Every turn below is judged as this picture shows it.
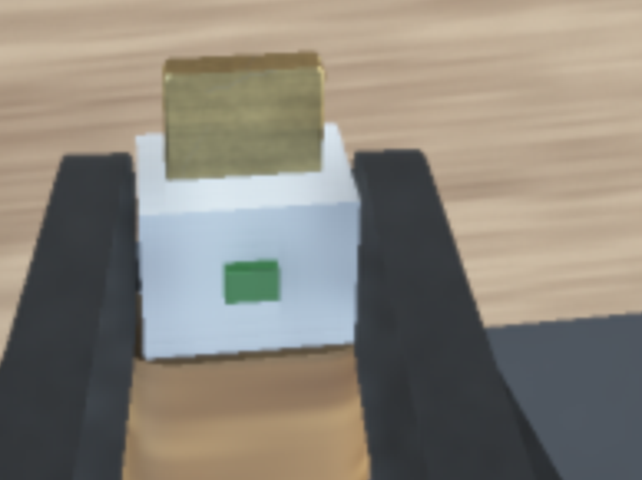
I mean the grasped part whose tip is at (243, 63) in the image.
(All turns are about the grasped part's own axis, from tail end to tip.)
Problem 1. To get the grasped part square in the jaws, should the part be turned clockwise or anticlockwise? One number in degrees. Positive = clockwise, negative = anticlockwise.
5

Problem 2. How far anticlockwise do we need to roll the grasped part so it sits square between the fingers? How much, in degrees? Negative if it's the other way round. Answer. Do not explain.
-5
